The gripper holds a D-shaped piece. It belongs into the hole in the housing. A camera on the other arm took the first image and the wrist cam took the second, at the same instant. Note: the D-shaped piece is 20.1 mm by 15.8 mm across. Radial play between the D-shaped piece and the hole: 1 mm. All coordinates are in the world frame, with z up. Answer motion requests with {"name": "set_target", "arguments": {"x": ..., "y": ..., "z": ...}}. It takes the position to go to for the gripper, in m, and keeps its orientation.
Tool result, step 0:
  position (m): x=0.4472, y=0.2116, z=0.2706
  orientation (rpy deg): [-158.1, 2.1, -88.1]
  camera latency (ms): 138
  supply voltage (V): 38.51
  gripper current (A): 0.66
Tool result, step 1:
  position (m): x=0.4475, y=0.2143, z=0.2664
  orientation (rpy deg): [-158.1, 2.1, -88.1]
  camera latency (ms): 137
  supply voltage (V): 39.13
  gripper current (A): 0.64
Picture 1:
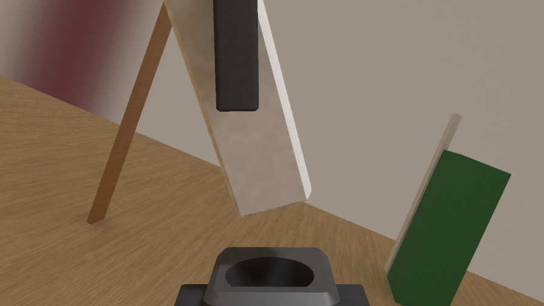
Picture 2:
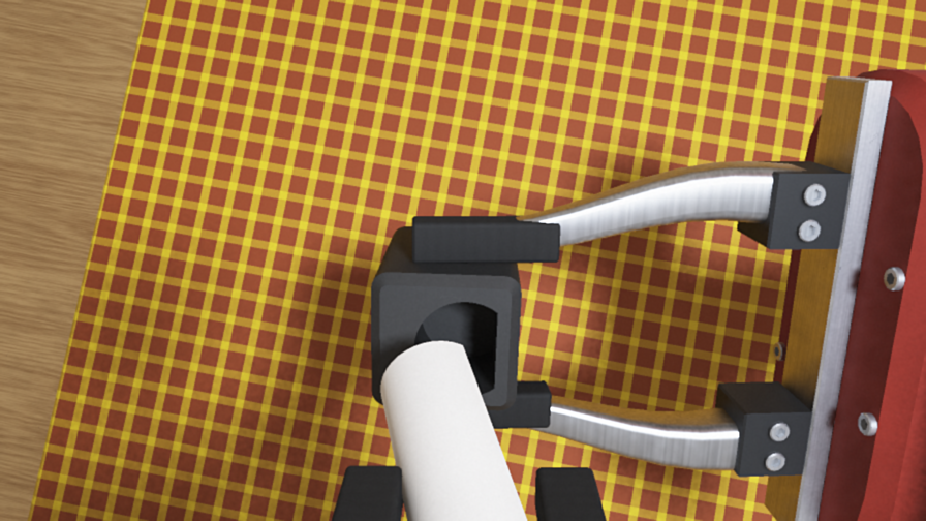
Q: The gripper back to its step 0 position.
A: {"name": "set_target", "arguments": {"x": 0.4472, "y": 0.2116, "z": 0.2706}}

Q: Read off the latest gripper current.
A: 0.64 A
